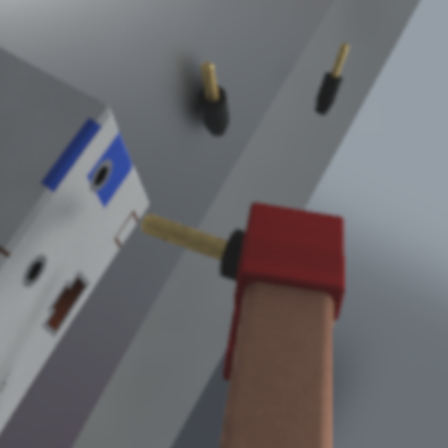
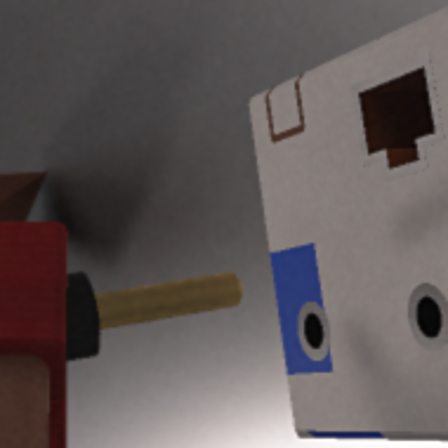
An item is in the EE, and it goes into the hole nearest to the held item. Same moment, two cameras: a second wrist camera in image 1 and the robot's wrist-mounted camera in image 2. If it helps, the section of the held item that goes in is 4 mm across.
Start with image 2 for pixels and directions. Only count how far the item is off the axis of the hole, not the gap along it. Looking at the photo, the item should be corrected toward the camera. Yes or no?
No
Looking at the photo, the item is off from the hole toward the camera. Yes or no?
Yes
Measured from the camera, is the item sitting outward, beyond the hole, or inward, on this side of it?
Inward
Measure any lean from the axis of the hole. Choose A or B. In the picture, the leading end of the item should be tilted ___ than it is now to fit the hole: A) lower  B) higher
A
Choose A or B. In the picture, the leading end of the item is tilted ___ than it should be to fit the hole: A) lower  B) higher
B
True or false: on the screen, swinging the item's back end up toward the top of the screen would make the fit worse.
False
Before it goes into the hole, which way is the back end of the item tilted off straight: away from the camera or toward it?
The back end is tilted 8° away from the camera.
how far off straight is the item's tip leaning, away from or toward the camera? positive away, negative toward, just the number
-8°
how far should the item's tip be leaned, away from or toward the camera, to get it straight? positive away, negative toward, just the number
+8°
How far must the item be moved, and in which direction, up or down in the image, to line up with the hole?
5.7 mm down
